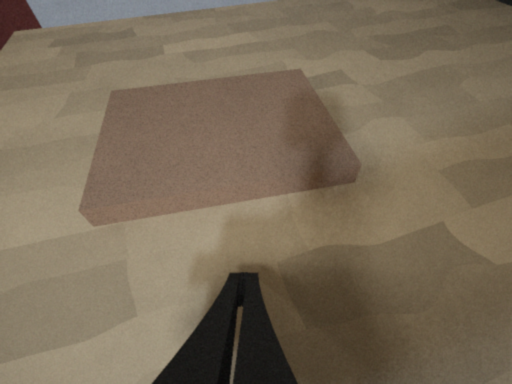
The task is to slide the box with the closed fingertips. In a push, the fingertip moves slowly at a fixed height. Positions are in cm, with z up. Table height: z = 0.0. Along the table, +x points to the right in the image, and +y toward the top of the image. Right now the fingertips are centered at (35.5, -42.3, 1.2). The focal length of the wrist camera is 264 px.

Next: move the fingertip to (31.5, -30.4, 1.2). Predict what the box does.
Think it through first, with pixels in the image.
The push goes from (244, 276) to (201, 142).
In the image, it goes mostly up.
The center of mass is at (218, 131).
The push's line passes left of the center of mass.
Pushing up, left of the center of mass, turns it clockwise.
Answer: It slides, and turns clockwise by about 15° (seen from above).

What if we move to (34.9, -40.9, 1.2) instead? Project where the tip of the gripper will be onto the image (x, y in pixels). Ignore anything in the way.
(236, 254)

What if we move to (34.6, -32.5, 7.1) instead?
(230, 91)

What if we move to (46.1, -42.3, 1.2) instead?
(429, 275)
